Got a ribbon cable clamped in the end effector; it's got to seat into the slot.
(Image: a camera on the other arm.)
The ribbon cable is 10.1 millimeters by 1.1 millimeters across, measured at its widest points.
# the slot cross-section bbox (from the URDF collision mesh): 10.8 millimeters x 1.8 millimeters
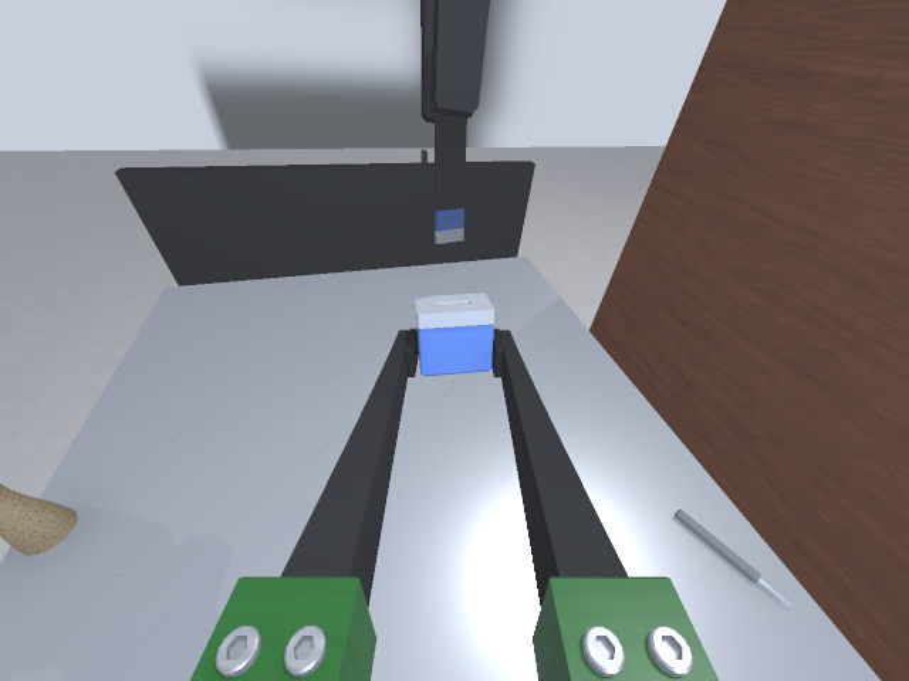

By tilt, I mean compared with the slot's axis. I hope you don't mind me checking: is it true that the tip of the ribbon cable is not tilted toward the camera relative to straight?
Yes
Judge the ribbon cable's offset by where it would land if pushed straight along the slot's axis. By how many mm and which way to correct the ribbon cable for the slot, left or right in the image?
1.0 mm right
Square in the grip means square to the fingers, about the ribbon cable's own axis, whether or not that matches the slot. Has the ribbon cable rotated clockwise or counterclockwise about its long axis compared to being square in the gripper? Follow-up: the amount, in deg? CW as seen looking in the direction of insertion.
counterclockwise, 14.5 degrees
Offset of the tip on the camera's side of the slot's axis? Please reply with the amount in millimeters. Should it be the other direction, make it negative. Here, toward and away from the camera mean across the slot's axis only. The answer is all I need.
-6.0
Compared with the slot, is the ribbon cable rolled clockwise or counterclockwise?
counterclockwise
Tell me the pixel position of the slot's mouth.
(453, 302)
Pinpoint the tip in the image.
(449, 241)
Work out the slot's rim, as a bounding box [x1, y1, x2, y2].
[436, 301, 469, 304]
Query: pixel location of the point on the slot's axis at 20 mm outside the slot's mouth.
(452, 241)
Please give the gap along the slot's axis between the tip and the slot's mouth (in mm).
18.7 mm
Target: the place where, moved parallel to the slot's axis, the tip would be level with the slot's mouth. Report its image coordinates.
(450, 296)
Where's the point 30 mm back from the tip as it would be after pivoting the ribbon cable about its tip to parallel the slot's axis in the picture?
(447, 133)
